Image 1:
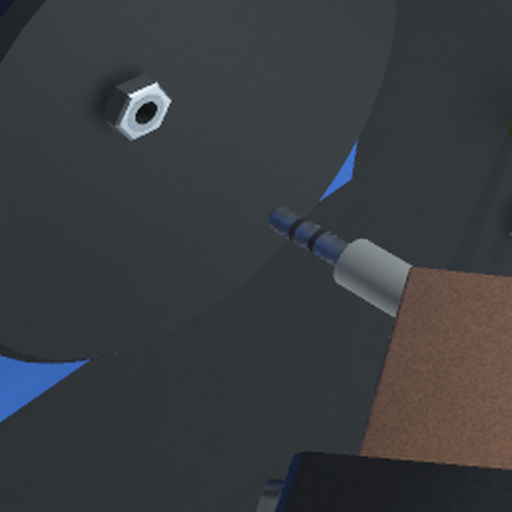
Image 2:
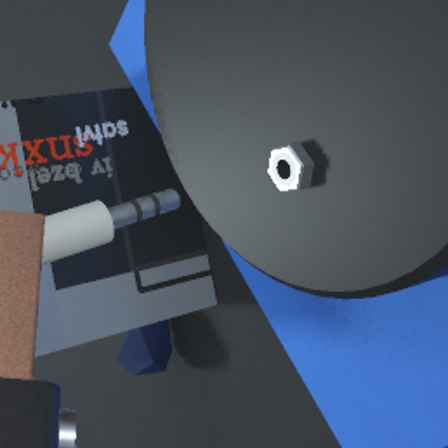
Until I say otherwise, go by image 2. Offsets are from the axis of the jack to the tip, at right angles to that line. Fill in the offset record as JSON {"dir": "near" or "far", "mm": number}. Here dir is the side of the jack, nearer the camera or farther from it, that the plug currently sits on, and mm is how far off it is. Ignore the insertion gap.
{"dir": "near", "mm": 2.1}
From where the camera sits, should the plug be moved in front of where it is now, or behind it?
behind
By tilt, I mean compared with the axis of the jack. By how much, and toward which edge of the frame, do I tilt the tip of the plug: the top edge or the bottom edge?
5.8° toward the bottom edge
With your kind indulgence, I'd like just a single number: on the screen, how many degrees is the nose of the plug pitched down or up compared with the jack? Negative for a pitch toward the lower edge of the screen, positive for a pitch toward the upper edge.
+5.8°
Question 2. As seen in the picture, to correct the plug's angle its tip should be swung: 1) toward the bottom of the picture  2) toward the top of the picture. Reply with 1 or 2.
1
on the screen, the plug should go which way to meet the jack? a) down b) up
b
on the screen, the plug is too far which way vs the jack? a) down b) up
a
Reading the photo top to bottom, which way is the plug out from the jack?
Toward the bottom
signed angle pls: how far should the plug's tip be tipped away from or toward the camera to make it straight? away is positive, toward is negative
+4.1°
